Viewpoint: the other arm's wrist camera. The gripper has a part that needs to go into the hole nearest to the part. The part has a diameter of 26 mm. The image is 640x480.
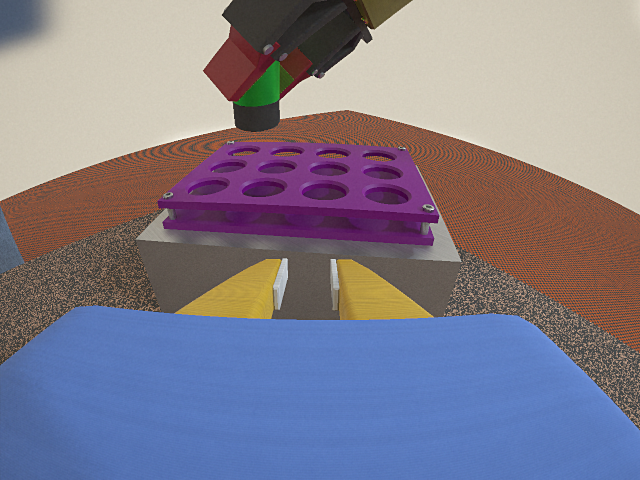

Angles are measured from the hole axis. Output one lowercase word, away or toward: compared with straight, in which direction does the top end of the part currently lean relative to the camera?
toward
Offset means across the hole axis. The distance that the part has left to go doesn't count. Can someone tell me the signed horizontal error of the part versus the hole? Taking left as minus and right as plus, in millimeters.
-1.0 mm
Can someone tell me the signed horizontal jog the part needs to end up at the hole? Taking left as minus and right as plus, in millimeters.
+1.0 mm
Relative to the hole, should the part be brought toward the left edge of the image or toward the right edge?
It should be brought toward the right edge.
